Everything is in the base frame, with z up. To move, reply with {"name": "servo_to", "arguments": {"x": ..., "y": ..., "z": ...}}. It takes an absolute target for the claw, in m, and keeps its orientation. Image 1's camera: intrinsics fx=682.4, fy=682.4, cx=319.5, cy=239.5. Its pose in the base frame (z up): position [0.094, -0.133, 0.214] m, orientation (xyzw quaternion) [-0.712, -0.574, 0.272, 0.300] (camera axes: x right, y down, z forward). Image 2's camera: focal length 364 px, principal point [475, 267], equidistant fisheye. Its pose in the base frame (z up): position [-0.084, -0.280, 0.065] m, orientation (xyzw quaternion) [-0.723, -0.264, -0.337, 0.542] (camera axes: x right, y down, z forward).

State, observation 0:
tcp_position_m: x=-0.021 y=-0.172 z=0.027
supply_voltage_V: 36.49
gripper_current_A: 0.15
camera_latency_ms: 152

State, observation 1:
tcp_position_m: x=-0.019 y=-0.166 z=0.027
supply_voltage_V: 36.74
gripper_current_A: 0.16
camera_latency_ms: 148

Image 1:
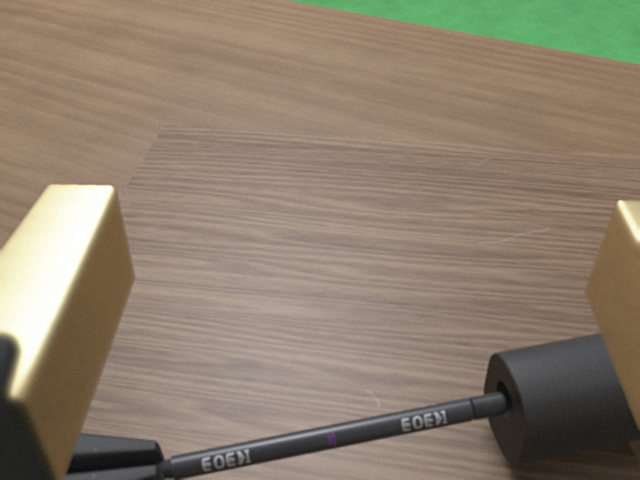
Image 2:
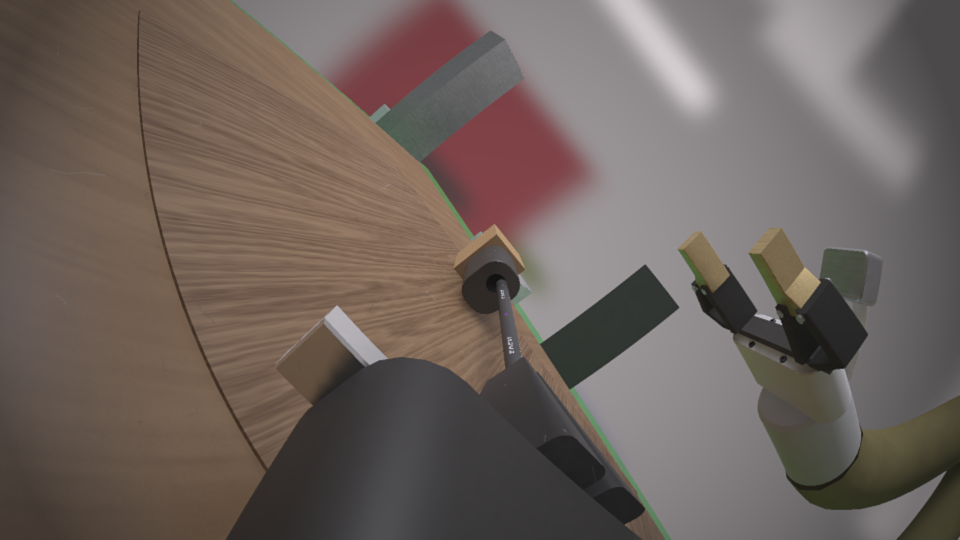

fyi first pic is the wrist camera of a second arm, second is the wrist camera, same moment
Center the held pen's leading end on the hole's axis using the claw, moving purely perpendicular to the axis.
{"name": "servo_to", "arguments": {"x": -0.021, "y": -0.166, "z": 0.024}}
